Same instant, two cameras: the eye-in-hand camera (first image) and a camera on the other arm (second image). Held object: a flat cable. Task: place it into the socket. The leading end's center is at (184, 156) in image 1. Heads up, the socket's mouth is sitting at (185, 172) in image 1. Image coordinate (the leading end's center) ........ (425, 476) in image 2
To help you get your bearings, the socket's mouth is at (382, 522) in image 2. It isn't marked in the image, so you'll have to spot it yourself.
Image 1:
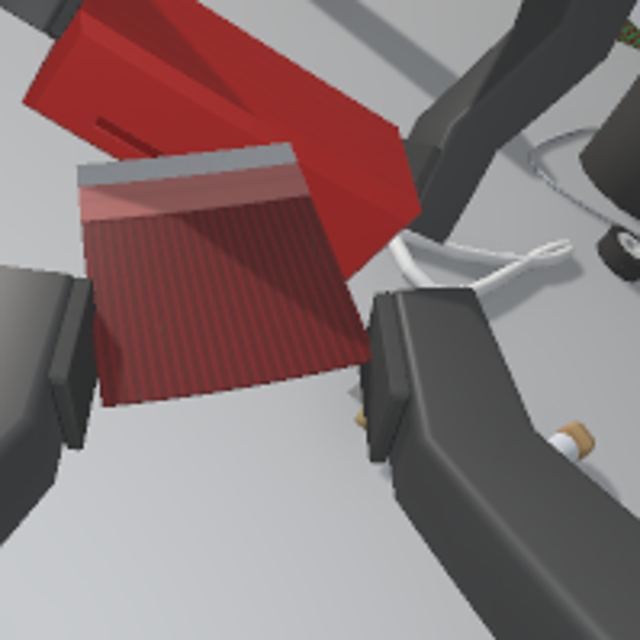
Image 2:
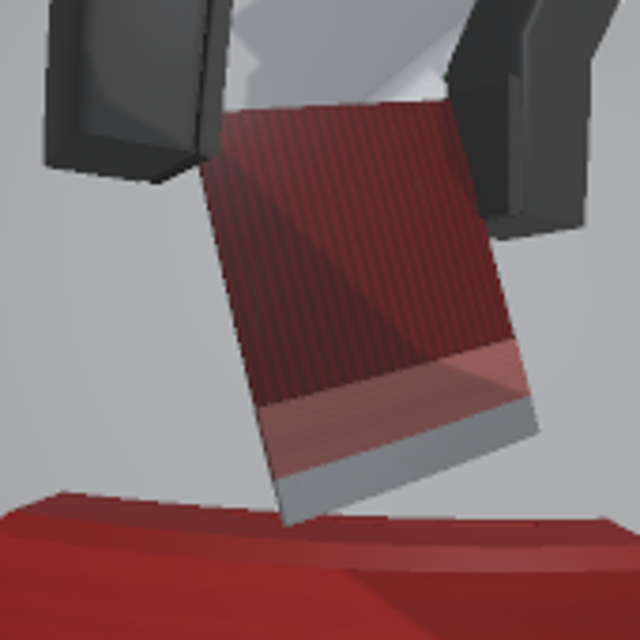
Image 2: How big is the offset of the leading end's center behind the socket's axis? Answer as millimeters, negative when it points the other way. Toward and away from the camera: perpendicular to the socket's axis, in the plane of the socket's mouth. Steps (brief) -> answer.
Image 2: leading end at (425, 476), socket at (382, 522)
Image 1: leading end at (184, 156), socket at (185, 172)
Let g be the gap along the axis, d the offset away from image 2's camera, and s the offset to the right in image 2
s ≈ 3.8 mm
In image 2 it looks 4.3 mm out along the axis: 0.99 g + 0.17 d = 4.3
In image 1 it looks -2.1 mm out along the axis: 0.62 g + 0.69 d - 0.39 s = -2.1
Solving: g = 5.3 mm, d = -5.7 mm
Answer: -5.7

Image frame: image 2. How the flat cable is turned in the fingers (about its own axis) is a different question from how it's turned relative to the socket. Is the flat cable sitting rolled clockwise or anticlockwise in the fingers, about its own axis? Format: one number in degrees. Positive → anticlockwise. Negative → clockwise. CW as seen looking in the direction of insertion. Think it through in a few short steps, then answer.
Across its leading end, its midline runs from (290, 524) to (534, 434)
Square in the fingers, that would run from (291, 524) to (532, 434)
So it's rolled about 1° clockwise
Answer: -1

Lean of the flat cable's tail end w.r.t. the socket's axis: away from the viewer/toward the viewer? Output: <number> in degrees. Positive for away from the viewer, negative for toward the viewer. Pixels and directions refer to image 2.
-2

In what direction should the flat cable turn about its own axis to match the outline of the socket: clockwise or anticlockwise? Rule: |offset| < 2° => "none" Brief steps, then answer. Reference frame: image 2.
Across its leading end, its midline runs from (290, 524) to (534, 434)
Matched to the socket, that would run from (272, 513) to (574, 435)
So it's rolled about 32° anticlockwise
Answer: clockwise
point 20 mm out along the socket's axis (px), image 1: (171, 269)
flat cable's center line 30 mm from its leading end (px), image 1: (232, 345)
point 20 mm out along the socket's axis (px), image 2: (392, 319)
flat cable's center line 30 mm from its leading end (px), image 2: (345, 159)
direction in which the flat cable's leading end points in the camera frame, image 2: [0.24, 0.96, -0.15]
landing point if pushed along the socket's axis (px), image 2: (422, 535)
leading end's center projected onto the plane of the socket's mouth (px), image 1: (188, 134)
